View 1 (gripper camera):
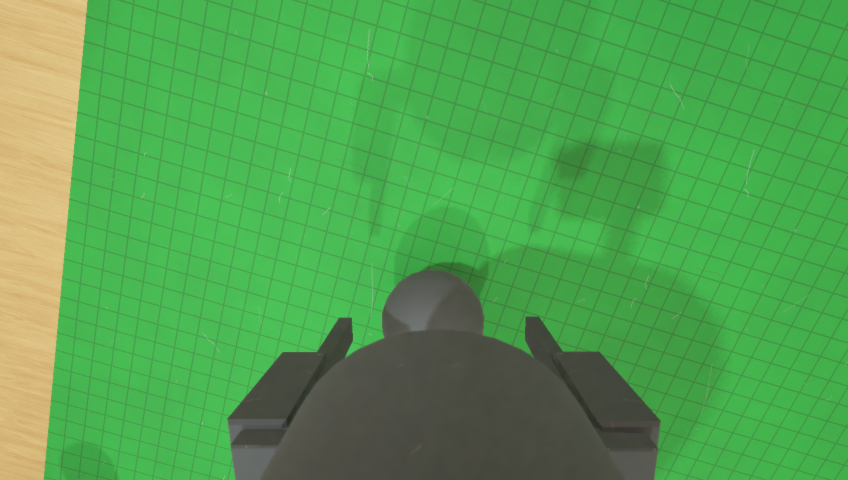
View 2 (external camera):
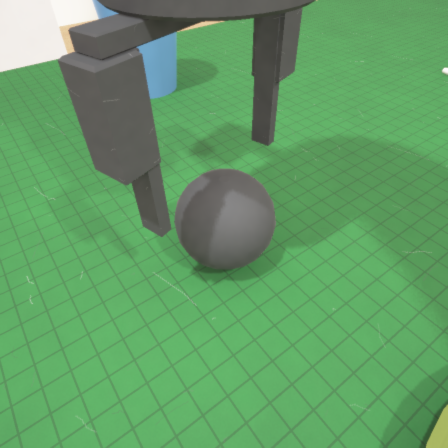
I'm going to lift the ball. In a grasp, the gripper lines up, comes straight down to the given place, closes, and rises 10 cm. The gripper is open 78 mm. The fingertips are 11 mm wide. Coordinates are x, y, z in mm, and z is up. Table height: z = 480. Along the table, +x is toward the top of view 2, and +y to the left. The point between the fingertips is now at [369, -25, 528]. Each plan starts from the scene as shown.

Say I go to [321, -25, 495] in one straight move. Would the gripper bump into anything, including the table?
Yes.

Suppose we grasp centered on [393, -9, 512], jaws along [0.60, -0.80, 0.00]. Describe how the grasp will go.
The fingers miss it, and close on air.

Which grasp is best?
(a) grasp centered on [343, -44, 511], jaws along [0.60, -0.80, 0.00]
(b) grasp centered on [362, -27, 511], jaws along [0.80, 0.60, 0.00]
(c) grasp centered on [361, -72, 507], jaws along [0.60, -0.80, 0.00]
(b)

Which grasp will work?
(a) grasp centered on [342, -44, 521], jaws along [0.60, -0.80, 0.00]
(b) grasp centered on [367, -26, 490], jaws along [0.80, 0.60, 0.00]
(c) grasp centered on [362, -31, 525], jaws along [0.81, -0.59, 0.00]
(b)

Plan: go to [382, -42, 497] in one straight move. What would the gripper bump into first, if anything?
The ball

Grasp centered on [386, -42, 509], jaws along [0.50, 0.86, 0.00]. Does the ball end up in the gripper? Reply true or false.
false

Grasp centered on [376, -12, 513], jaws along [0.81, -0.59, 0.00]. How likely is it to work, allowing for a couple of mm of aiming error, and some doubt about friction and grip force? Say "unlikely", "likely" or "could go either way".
could go either way
